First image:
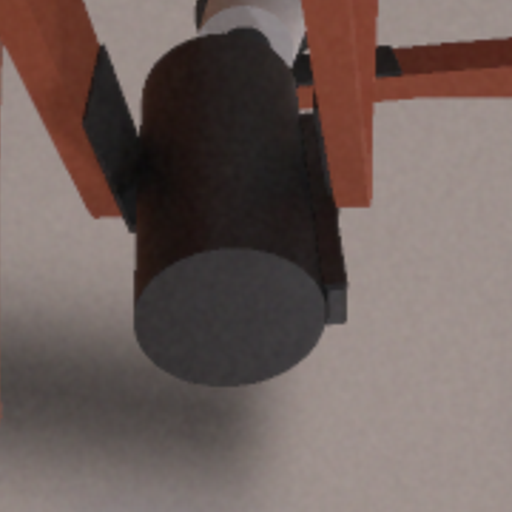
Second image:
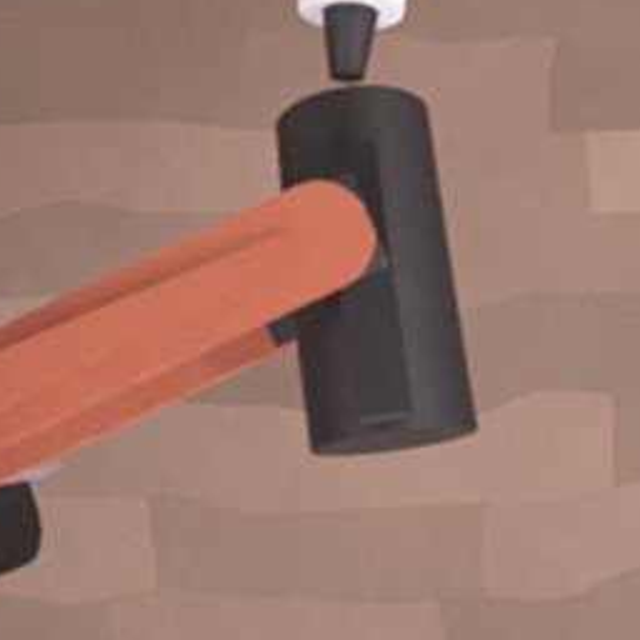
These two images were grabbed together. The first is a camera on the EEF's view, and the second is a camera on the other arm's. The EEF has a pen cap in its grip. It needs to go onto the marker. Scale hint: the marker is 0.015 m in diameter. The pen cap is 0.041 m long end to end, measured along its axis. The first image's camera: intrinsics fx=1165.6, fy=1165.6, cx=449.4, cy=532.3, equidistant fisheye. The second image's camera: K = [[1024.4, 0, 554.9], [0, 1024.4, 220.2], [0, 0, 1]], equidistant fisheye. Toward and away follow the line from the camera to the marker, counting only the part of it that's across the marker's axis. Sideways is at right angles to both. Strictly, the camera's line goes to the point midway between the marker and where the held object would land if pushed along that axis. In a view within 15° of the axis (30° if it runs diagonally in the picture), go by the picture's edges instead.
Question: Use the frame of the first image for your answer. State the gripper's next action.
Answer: Tilt the pen cap's back end 11° left and 6° toward the camera, pivoting on its leading end. Move the pen cap 1 mm right and 1 mm toward the camera. Then push it straight on.
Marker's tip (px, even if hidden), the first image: (236, 77)
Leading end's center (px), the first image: (219, 98)
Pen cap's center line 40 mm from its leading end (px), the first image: (229, 317)
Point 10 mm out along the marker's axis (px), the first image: (226, 109)
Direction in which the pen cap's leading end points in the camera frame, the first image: [-0.17, -0.82, 0.55]
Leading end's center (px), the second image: (352, 119)
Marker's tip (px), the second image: (346, 77)
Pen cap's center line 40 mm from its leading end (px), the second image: (393, 437)
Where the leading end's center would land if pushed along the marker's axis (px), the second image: (353, 81)
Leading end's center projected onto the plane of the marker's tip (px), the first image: (224, 82)
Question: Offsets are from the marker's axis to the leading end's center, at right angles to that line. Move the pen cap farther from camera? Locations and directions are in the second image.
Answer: No
